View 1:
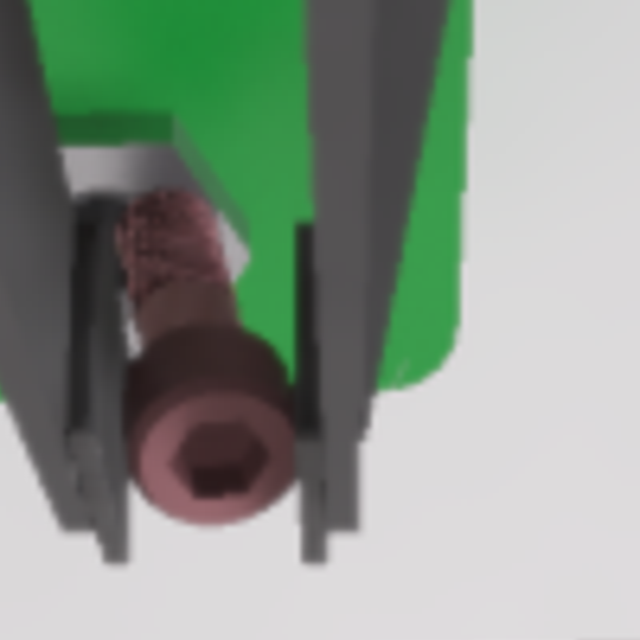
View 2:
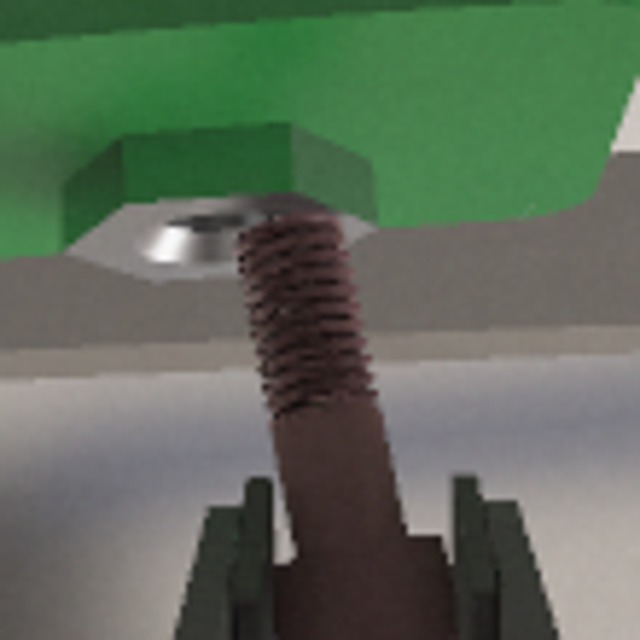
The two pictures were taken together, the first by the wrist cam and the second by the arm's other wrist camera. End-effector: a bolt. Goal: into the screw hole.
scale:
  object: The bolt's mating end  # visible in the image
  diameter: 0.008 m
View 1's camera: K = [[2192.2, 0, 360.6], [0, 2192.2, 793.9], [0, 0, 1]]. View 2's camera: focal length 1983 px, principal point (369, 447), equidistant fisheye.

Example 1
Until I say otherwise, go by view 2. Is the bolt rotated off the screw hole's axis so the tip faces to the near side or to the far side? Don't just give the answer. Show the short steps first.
If it were straight, the bolt would be seen about 73° from end-on
It's seen about 72° from end-on
Its tail end leans 73 - 72 = 1° to the near side, so its tip points to the far side
=> far side

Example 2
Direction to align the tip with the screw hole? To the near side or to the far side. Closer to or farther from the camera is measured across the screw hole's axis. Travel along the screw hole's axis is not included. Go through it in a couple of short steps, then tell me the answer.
View 2: tip at (287, 231), screw hole at (219, 239)
View 1: tip at (167, 231), screw hole at (107, 259)
Let g be the gap along the axis, d the offset away from view 2's camera, and s the offset to the right in view 2
s ≈ 4.8 mm
In view 2 it looks -0.3 mm out along the axis: 0.96 g + 0.29 d - 0.01 s = -0.3
In view 1 it looks -2.5 mm out along the axis: 0.53 g + 0.85 d - 0.07 s = -2.5
Solving: g = 0.6 mm, d = -2.9 mm
=> far side

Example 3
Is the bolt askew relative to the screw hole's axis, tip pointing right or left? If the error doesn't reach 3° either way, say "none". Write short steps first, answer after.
Tip at (287, 231)
20 mm back along its center line: (343, 507)
If it were straight, that would be at (308, 513)
The difference has a component of 35.5 px right
At about 14.76 px/mm, that's 35.5 / 14.76 = 2.4 mm
Its tail end leans asin(2.4 / 20) = 7° that way, so its tip points left
=> left
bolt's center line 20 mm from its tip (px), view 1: (199, 371)
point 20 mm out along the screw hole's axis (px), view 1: (100, 408)
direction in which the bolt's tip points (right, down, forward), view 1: [-0.18, -0.68, 0.71]
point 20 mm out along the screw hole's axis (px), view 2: (238, 516)
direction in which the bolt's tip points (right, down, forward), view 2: [-0.20, -0.96, 0.20]
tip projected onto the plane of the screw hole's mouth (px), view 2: (286, 222)
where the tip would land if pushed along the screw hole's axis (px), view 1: (167, 227)
